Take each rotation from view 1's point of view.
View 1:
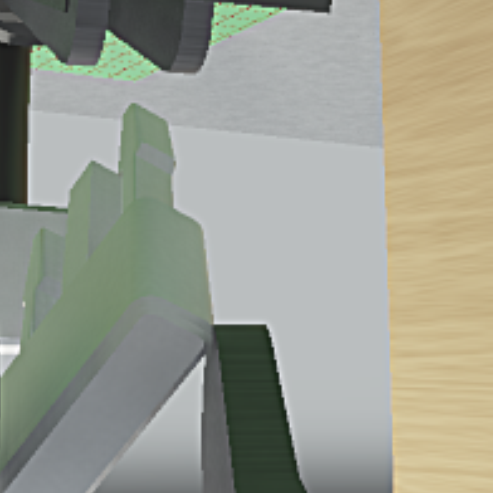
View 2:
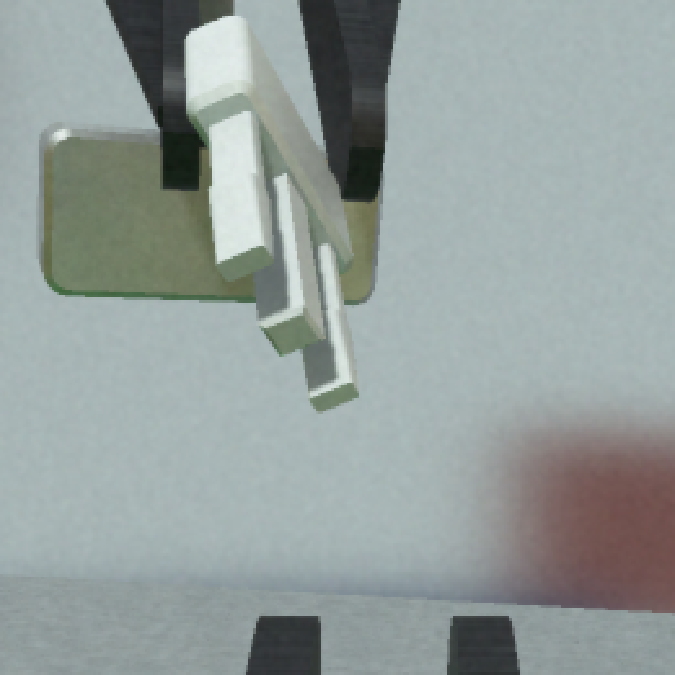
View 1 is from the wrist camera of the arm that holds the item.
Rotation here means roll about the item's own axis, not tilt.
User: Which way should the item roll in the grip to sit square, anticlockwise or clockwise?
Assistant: Anticlockwise
